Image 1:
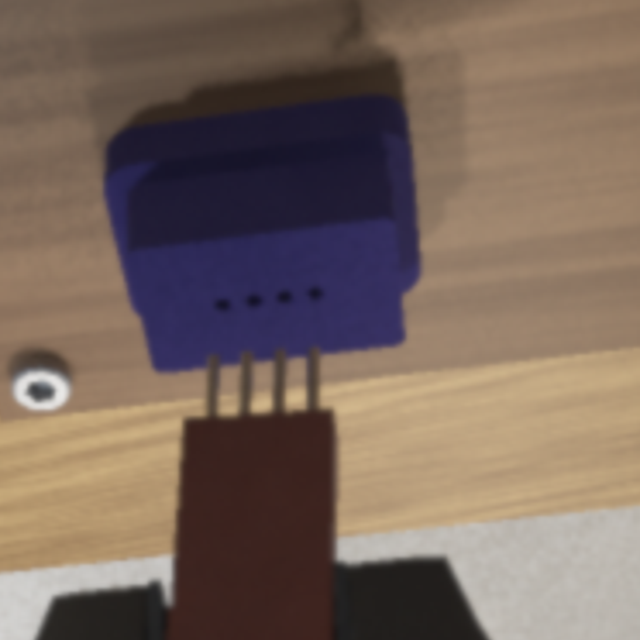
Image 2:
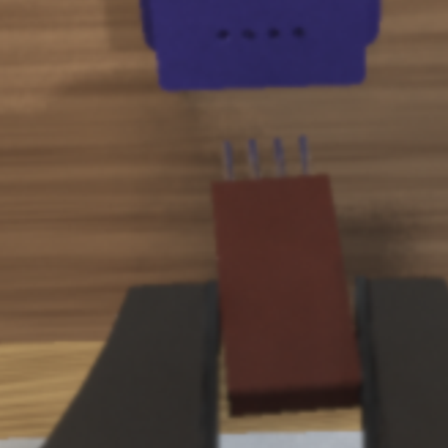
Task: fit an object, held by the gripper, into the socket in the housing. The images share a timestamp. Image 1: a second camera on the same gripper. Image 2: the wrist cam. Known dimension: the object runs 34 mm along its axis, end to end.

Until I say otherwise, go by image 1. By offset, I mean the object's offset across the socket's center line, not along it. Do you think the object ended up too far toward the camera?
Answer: Yes
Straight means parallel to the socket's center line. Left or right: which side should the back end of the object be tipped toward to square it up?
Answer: Right
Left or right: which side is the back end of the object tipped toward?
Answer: Left
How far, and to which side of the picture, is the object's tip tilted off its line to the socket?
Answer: 3° to the right
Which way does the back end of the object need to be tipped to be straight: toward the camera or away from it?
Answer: The back end needs to be tipped toward the camera.
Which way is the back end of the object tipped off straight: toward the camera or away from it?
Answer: The back end is tipped away from the camera.
